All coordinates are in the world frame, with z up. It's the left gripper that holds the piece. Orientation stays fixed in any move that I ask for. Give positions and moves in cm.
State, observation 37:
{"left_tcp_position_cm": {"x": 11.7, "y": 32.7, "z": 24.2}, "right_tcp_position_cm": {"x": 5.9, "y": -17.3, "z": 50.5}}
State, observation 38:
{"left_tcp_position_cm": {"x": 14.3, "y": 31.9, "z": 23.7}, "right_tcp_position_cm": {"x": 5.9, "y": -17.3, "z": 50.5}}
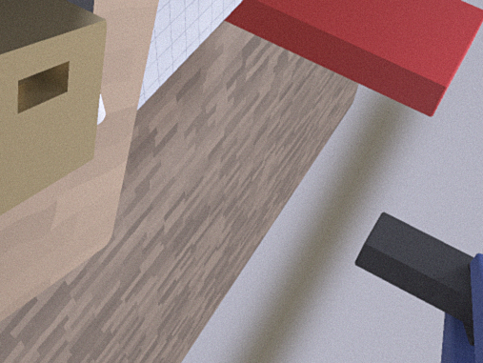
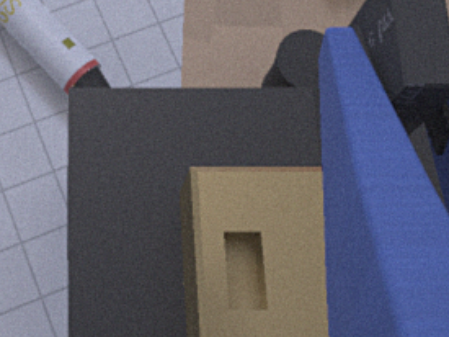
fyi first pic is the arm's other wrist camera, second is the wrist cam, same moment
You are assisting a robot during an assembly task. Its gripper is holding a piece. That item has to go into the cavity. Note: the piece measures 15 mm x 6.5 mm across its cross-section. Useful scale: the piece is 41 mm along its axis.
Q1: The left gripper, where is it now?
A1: {"x": 14.3, "y": 31.9, "z": 23.7}
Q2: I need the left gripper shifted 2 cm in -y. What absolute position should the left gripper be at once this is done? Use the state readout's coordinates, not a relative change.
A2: {"x": 14.3, "y": 29.9, "z": 23.7}
